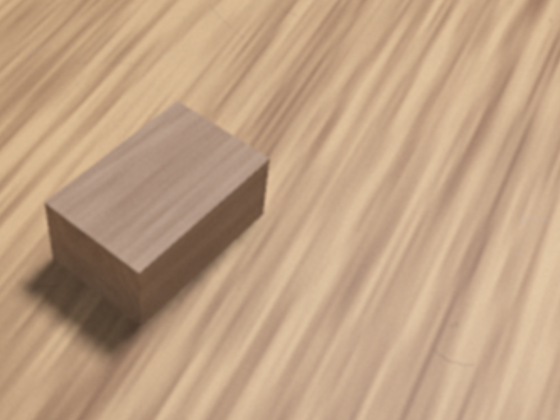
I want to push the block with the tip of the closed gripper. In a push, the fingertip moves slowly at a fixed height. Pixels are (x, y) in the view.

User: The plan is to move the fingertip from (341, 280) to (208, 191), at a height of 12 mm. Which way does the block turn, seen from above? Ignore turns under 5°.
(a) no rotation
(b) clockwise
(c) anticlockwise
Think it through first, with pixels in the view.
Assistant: In the view, it goes mostly left.
The center of mass is at (160, 208). Projected to the push's height, it's at (159, 203).
The push's line passes above the center of mass.
Pushing left, above the center of mass, turns it counterclockwise.
Answer: c
